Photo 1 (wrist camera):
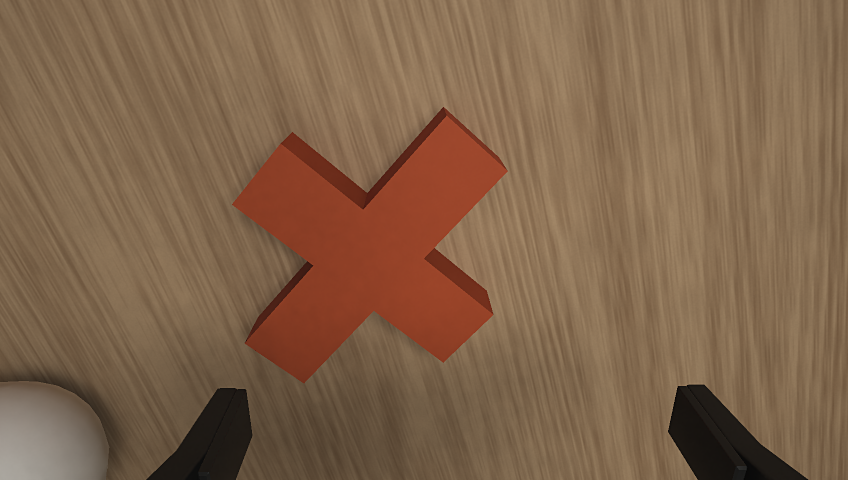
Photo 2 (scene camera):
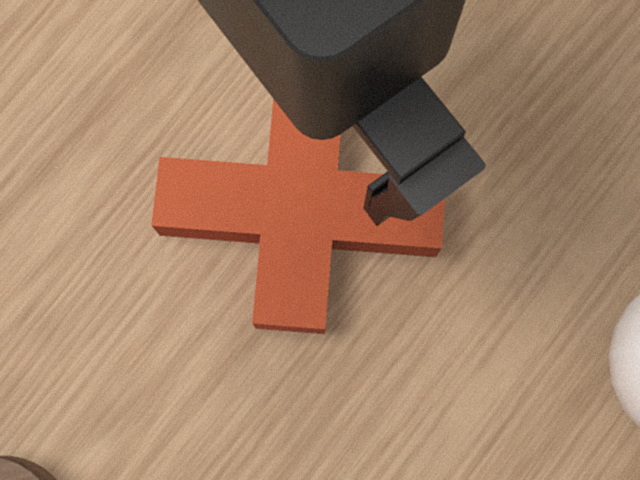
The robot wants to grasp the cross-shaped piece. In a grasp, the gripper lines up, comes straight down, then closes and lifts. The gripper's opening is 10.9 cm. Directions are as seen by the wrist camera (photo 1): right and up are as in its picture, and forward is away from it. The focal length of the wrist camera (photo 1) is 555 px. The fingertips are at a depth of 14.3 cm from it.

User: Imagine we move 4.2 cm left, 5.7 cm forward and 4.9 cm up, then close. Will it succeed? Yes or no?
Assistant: Yes

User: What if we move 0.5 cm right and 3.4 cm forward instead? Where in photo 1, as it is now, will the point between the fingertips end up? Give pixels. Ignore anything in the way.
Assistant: [471, 376]

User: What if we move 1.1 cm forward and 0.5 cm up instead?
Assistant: [459, 379]
